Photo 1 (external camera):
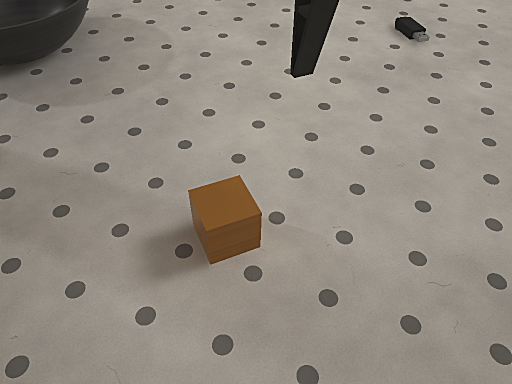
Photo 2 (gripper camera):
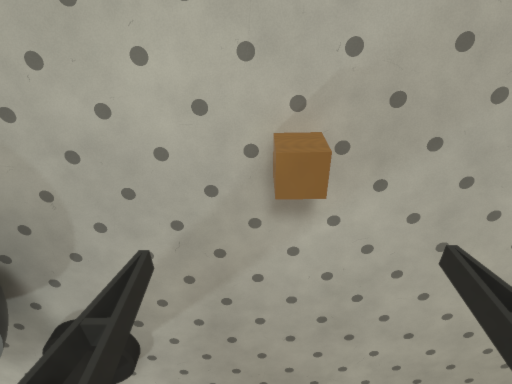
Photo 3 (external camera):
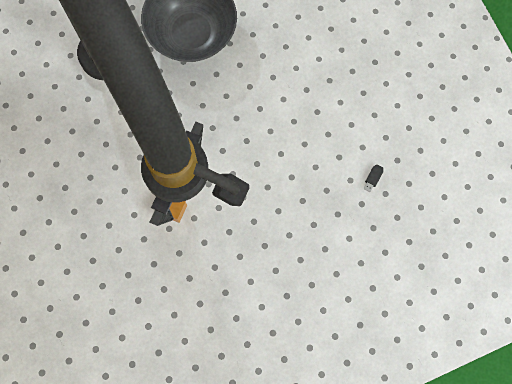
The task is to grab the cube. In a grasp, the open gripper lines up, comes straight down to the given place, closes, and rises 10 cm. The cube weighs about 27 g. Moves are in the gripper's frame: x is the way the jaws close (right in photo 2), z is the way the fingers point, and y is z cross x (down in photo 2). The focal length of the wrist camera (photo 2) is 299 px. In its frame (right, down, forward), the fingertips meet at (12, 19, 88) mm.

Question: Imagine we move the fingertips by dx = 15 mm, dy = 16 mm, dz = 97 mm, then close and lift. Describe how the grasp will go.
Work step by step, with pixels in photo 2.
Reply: Open fingertips: (230, 162) and (373, 159)
Their height above the table: 23 mm
Way in: clear.
The fingers overlap it by 8 mm from their tips.
Width at the pads: 30 mm
Once gripped, the pads press on it head-on.
Weight: about 27 g
Center of mass: (299, 164), 6 mm horizontally from the middle of where it's gripped
The pads can hold that.
Answer: It's held firmly, and lifts cleanly.

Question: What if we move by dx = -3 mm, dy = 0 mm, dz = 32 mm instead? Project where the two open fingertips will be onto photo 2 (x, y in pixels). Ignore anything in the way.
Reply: (170, 200) and (391, 195)

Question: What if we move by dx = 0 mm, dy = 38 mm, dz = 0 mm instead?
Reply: (173, 336) and (409, 334)

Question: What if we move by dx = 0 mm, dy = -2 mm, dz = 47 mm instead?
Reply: (183, 176) and (385, 172)

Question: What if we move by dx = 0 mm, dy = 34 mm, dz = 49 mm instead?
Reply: (195, 237) and (368, 234)
